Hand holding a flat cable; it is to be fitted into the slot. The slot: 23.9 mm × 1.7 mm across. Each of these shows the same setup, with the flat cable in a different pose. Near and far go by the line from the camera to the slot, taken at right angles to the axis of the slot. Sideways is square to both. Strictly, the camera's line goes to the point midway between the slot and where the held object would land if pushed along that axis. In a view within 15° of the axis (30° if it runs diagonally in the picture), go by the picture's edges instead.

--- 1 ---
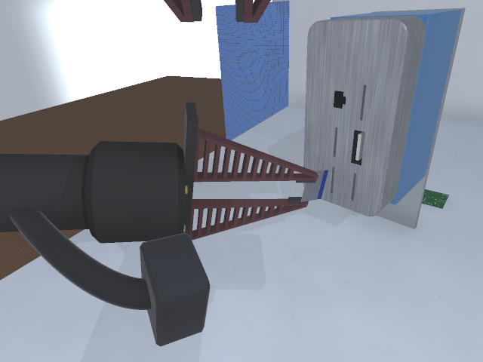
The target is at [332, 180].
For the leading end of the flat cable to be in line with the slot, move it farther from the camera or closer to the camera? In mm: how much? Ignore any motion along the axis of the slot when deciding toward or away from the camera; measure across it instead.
0.1 mm farther
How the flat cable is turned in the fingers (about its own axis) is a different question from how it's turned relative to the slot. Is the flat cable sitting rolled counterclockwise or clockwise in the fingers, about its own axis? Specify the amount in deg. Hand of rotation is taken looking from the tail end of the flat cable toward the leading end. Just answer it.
17 degrees counterclockwise
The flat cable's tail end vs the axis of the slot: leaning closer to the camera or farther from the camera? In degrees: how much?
15 degrees closer
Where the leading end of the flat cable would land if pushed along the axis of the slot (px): [332, 180]
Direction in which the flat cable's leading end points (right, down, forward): [0.68, -0.05, 0.74]

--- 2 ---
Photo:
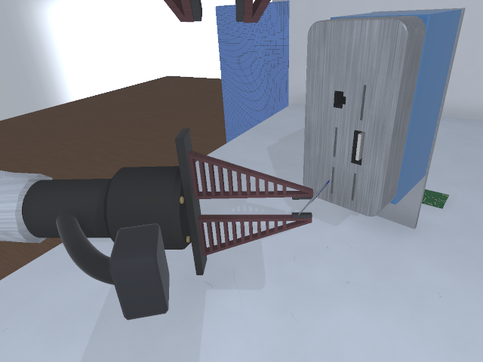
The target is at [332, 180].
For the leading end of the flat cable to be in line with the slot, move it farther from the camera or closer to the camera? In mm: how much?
4.4 mm closer
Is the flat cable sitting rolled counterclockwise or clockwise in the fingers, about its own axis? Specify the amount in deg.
31 degrees clockwise
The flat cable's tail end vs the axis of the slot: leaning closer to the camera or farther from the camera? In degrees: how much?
6 degrees closer
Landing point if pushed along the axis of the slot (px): [329, 183]
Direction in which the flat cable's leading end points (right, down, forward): [0.58, -0.40, 0.71]

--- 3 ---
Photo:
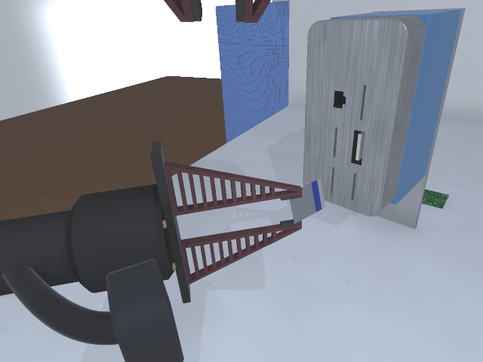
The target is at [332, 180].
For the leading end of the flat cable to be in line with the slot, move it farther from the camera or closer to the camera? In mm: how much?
3.9 mm farther
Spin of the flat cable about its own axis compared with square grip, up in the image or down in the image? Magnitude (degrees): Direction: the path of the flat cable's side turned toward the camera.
14 degrees up
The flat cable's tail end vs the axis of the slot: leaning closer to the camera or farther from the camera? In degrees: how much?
7 degrees farther
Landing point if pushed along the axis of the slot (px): [338, 182]
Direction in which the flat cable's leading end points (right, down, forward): [0.80, -0.33, 0.51]

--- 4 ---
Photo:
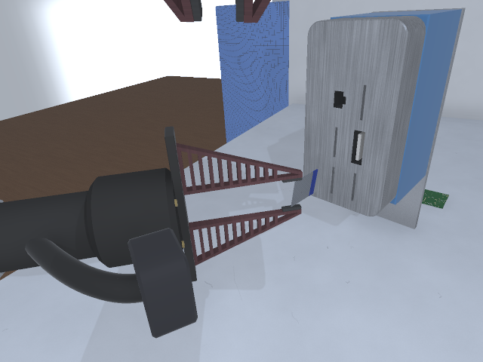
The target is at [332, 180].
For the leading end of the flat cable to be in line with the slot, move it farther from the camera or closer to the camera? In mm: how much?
6.9 mm closer
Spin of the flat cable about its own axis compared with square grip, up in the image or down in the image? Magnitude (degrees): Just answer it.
8 degrees down
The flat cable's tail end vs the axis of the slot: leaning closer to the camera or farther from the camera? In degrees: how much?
1 degree farther
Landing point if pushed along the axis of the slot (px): [321, 177]
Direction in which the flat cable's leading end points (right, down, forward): [0.72, -0.35, 0.59]

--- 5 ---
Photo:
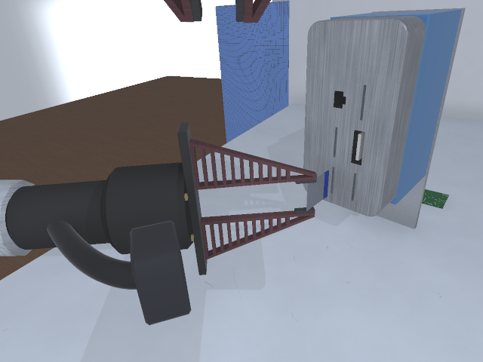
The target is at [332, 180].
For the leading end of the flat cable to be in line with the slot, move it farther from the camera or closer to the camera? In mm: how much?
0.1 mm closer
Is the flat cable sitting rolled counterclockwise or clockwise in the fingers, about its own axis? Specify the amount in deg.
0 degrees
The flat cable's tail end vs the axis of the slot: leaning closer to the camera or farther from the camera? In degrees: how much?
0 degrees
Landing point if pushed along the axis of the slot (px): [332, 180]
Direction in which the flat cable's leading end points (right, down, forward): [0.70, -0.37, 0.62]

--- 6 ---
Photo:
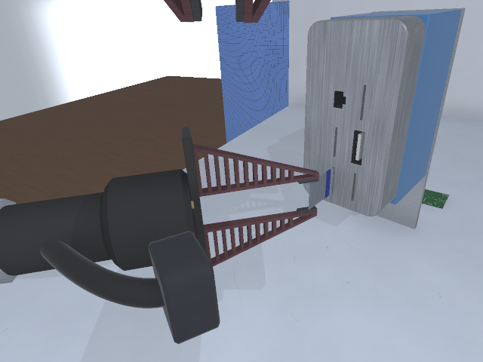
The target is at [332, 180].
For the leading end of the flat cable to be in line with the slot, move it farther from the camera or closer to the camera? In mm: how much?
0.0 mm
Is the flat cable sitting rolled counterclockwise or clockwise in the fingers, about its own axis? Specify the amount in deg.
0 degrees
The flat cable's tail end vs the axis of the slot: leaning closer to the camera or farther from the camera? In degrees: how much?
0 degrees
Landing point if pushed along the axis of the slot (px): [332, 180]
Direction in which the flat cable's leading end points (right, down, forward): [0.70, -0.36, 0.62]

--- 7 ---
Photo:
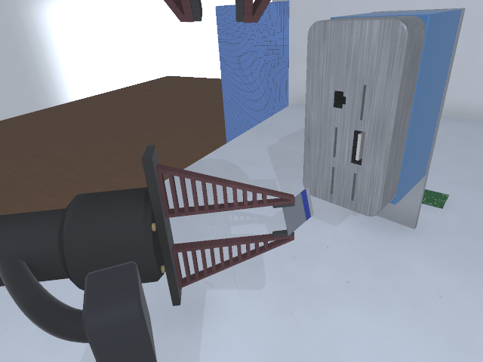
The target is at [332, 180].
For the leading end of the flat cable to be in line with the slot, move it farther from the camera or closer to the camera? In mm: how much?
3.9 mm closer
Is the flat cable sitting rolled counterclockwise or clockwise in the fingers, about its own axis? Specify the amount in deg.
12 degrees counterclockwise
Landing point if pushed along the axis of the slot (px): [331, 186]
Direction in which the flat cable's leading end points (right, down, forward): [0.68, -0.41, 0.61]

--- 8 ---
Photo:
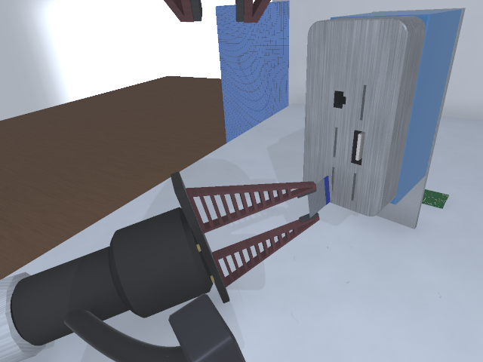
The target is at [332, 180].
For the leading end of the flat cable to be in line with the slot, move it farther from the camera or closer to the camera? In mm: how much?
3.2 mm closer
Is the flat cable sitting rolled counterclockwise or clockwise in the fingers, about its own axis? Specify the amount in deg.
7 degrees counterclockwise
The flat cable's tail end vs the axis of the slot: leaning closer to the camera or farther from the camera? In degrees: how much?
1 degree farther
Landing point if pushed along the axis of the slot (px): [332, 186]
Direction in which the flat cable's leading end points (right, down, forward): [0.69, -0.40, 0.61]
